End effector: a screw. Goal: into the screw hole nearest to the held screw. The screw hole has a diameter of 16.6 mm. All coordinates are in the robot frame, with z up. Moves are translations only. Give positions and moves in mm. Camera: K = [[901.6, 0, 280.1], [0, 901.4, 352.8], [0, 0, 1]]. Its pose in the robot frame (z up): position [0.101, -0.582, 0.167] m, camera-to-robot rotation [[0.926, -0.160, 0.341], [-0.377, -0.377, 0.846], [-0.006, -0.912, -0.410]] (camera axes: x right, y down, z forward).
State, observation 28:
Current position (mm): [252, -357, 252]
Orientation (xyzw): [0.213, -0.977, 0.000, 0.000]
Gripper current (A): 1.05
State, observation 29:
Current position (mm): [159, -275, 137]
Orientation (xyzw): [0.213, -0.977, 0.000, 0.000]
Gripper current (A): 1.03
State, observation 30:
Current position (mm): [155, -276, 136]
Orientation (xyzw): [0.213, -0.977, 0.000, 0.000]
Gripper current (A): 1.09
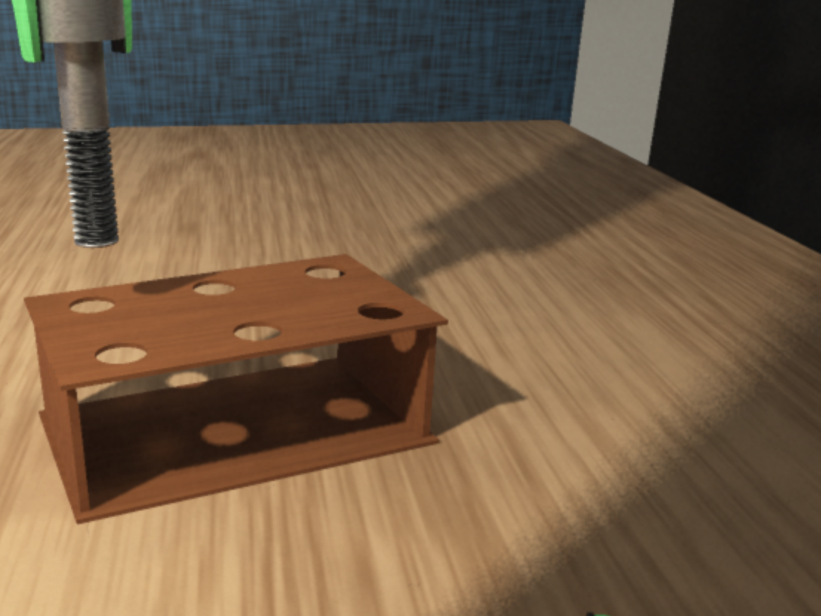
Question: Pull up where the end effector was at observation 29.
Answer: [159, -275, 137]

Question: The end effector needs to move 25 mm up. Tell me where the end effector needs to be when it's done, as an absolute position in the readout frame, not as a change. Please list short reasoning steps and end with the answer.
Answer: Now at [155, -276, 136]
Move by [0, 0, 25]
x: 155 + 0 = 155
y: -276 + 0 = -276
z: 136 + 25 = 161
=> [155, -276, 161]
